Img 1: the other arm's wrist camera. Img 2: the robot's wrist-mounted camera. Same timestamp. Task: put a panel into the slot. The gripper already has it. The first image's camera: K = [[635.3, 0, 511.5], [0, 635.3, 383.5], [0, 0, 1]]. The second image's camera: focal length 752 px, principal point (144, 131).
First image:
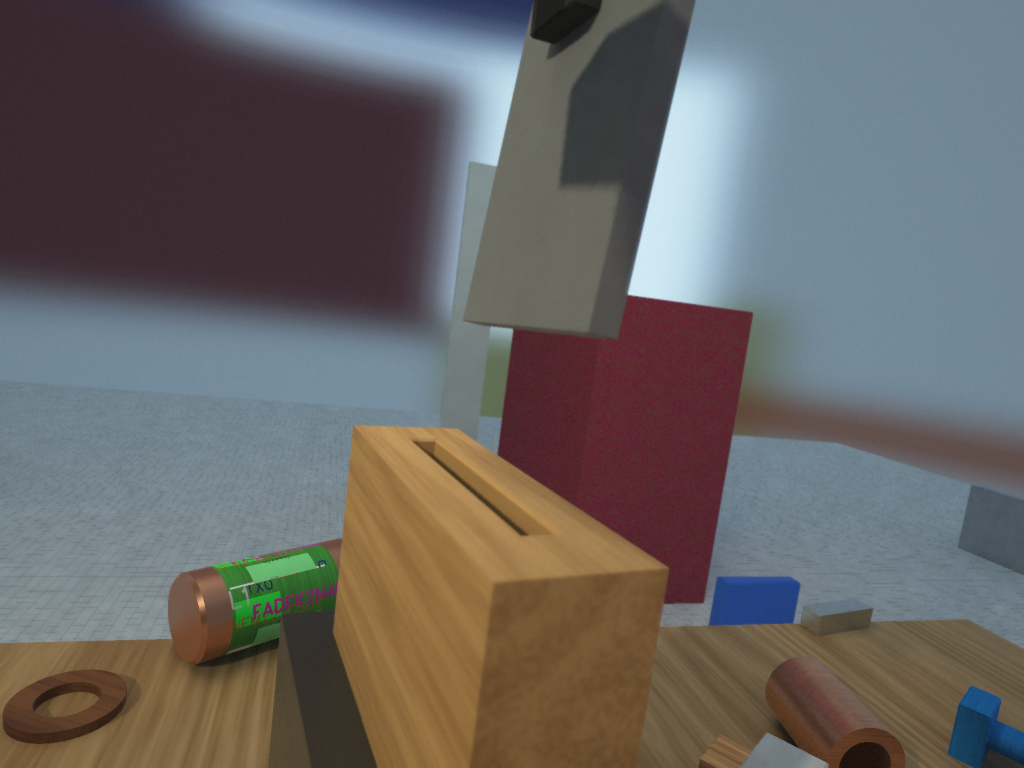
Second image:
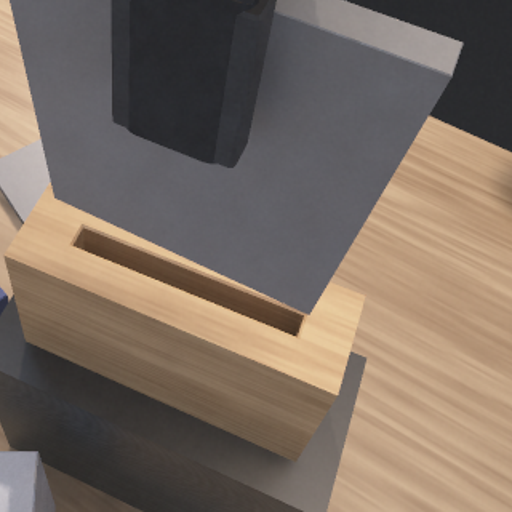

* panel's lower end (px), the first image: (523, 328)
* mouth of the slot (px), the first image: (469, 475)
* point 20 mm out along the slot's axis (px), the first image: (480, 385)
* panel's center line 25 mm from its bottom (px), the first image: (548, 216)
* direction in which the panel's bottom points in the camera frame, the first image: [-0.22, 0.97, 0.04]
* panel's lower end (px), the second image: (181, 244)
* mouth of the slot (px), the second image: (185, 278)
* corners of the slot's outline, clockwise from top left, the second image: (82, 226), (304, 314), (297, 336), (72, 244)
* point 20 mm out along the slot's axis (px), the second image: (189, 242)
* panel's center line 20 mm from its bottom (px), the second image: (185, 207)
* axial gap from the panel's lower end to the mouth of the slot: 33.2 mm
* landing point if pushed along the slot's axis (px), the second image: (174, 305)
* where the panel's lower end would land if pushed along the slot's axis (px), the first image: (504, 475)
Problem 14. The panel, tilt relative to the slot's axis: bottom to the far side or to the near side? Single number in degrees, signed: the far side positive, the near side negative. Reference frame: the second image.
+7
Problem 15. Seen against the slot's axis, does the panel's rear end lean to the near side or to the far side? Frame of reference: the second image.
near side
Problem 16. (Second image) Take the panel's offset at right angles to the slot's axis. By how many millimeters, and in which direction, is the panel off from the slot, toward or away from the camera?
8.5 mm toward the camera
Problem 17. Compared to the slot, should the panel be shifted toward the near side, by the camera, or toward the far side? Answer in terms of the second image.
Toward the far side, 8.5 mm.
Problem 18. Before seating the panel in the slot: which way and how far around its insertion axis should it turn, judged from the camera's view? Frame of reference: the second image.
counterclockwise 3°
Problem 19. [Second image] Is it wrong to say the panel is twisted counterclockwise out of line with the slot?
Yes
